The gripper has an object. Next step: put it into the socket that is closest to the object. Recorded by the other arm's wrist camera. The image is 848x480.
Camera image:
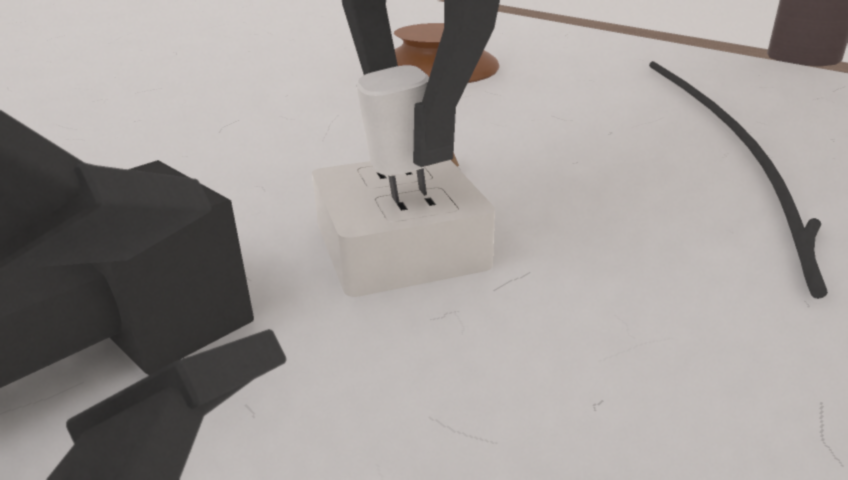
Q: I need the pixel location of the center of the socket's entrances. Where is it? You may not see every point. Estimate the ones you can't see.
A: (416, 203)
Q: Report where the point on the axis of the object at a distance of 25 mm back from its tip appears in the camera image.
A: (401, 145)
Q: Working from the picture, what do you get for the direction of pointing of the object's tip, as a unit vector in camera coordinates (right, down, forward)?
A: [0.10, 0.80, 0.59]
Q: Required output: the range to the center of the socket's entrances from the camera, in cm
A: 27.5 cm
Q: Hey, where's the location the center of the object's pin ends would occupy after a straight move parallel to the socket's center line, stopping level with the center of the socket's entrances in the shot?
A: (409, 199)
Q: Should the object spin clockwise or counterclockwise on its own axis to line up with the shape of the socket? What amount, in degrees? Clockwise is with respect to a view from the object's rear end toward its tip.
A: 3 degrees clockwise
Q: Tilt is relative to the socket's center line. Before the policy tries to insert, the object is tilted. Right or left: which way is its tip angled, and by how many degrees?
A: Right, 6 degrees
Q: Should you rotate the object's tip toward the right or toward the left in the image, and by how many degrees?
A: Toward the left, 6°
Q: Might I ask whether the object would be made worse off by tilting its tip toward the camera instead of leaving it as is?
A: No
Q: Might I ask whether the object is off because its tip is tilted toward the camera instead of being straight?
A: No
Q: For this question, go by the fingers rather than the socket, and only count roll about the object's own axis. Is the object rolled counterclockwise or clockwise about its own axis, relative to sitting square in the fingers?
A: clockwise
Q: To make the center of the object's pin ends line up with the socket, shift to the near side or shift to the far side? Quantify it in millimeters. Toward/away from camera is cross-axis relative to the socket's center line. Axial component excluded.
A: 4.9 mm to the near side
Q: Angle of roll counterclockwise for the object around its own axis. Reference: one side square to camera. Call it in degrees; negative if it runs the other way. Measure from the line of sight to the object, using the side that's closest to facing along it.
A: 16
